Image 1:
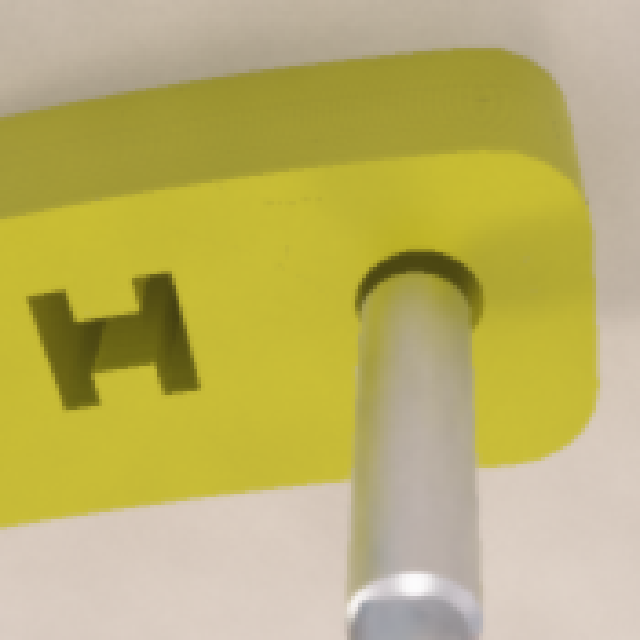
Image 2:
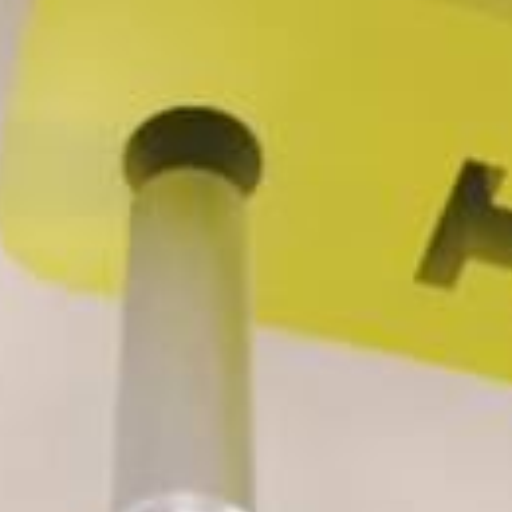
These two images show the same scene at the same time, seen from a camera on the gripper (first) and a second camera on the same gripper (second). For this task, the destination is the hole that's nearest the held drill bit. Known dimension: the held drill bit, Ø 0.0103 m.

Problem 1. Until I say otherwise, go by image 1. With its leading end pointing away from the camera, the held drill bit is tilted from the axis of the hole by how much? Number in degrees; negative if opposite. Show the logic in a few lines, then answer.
Leading end at (415, 312)
30 mm back along its center line: (414, 507)
If it were straight, that would be at (418, 506)
The difference has a component of 1.4 px away from the camera
At about 9.43 px/mm, that's 1.4 / 9.43 = 0.1 mm
Its rear end leans asin(0.1 / 30) = 0° that way
Answer: 0
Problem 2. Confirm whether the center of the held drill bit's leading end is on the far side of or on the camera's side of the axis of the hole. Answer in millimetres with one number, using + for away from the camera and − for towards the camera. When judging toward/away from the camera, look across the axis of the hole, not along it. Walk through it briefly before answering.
Image 1: leading end at (415, 312), hole at (419, 303)
Image 2: leading end at (188, 210), hole at (192, 164)
Let g be the gap along the axis, d the offset away from image 1's camera, and s the offset to the right in image 1
s ≈ -0.4 mm
In image 1 it looks 0.8 mm out along the axis: 0.52 g + 0.85 d = 0.8
In image 2 it looks 4.2 mm out along the axis: 0.51 g - 0.82 d - 0.26 s = 4.2
Solving: g = 4.8 mm, d = -2.0 mm
Answer: -2.0
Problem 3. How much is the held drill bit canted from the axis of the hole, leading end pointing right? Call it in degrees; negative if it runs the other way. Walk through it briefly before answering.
Leading end at (415, 312)
30 mm back along its center line: (414, 507)
If it were straight, that would be at (418, 506)
The difference has a component of 3.8 px left
At about 12.5 px/mm, that's 3.8 / 12.5 = 0.3 mm
Its rear end leans asin(0.3 / 30) = 1° that way, so its leading end points right
Answer: 1
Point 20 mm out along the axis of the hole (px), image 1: (421, 419)
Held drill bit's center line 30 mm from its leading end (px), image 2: (184, 421)
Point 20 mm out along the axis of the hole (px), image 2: (187, 288)
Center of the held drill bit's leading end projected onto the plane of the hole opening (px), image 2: (189, 182)
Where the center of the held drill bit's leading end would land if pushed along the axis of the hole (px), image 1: (415, 286)
